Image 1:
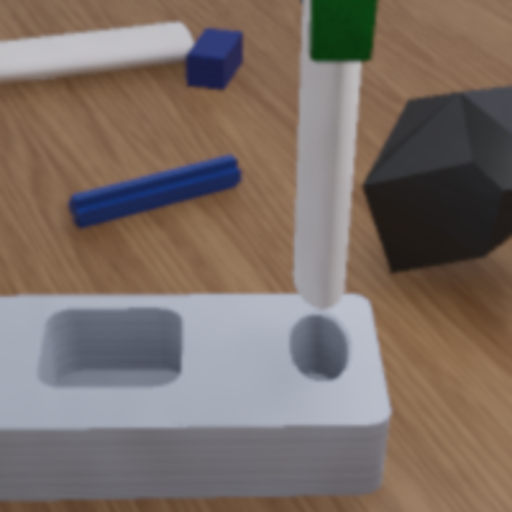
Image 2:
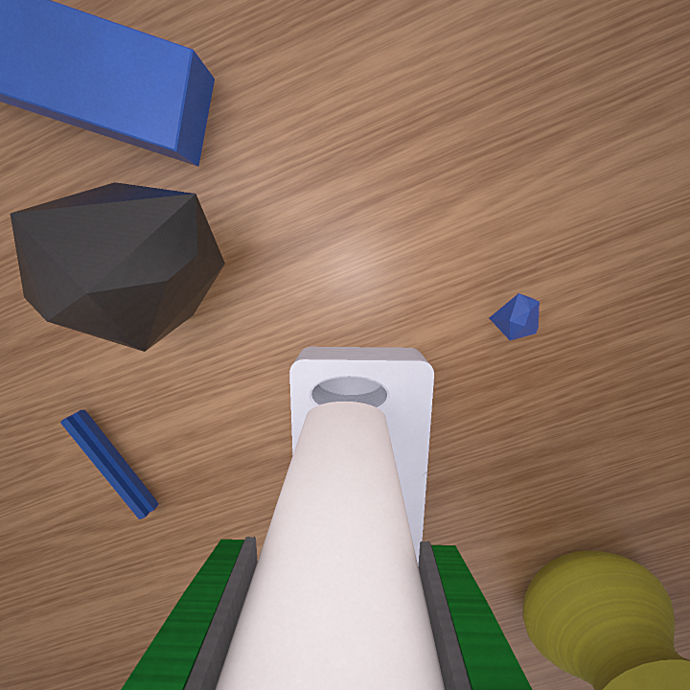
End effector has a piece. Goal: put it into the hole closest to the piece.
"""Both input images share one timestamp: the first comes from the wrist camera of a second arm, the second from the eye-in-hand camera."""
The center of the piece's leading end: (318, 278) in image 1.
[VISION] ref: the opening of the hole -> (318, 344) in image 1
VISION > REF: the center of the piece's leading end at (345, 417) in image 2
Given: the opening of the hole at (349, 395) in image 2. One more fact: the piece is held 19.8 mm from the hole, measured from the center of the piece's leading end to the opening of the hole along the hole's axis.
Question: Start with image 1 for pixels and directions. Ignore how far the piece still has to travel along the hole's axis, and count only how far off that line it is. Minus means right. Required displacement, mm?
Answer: -1 mm
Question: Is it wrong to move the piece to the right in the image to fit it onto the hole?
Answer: No
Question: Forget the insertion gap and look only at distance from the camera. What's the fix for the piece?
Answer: Move it toward the camera.
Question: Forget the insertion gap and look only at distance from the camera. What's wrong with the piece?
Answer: Too far from the camera.
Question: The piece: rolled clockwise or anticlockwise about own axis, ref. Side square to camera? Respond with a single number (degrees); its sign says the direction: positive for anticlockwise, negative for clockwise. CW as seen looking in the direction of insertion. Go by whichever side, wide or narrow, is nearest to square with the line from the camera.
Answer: 6
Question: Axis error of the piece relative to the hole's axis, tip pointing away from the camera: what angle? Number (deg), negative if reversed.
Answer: 0
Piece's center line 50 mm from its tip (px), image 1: (329, 86)
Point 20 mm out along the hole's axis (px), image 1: (322, 279)
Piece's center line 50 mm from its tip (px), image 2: (340, 516)
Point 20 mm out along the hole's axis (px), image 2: (348, 416)
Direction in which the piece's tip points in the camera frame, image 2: [0.03, -0.23, 0.97]
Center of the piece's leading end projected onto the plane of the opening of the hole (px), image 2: (346, 397)
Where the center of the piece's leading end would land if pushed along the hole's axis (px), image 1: (315, 342)
